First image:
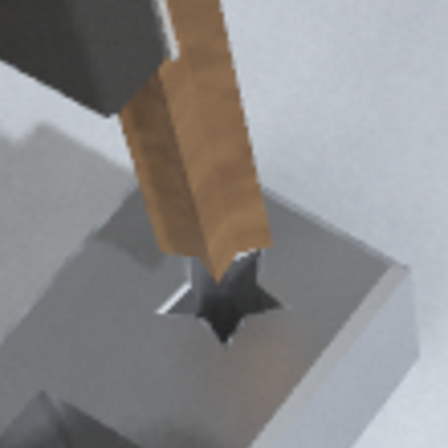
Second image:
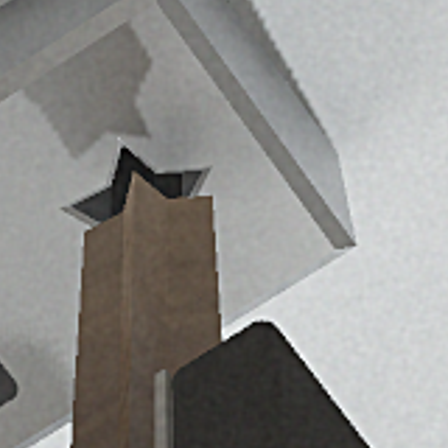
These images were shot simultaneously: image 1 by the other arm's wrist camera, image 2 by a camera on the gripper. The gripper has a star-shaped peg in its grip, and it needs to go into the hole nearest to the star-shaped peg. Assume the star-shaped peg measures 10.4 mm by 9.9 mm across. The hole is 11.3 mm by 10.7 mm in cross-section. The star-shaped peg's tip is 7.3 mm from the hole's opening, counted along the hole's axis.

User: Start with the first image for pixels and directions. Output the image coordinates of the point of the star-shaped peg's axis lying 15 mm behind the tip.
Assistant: (193, 145)
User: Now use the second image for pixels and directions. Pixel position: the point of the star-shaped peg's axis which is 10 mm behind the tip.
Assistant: (155, 291)
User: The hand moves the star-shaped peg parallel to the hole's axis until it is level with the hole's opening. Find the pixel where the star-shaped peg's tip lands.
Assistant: (154, 191)
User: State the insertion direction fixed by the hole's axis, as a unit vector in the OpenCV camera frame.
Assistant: [-0.05, -0.31, 0.95]
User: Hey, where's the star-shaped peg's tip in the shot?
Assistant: (154, 231)
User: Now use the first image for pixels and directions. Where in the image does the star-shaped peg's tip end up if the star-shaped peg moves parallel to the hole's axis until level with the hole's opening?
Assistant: (227, 273)
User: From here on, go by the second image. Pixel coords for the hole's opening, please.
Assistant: (142, 210)
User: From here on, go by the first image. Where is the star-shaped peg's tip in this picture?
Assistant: (217, 234)
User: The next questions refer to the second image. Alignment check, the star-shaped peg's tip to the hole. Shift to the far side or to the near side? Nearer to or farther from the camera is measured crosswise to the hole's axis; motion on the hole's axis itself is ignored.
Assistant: Far side
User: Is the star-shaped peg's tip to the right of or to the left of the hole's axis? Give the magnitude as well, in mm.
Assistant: Right, 0.9 mm
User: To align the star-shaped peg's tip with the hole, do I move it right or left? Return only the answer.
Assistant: Left
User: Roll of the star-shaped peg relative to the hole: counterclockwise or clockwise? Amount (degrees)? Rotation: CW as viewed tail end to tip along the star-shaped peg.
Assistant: Counterclockwise, 1°
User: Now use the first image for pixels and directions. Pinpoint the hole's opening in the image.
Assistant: (223, 290)
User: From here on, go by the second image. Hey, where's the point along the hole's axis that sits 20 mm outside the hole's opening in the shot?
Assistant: (142, 329)
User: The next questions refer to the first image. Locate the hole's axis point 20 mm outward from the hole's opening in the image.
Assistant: (193, 178)
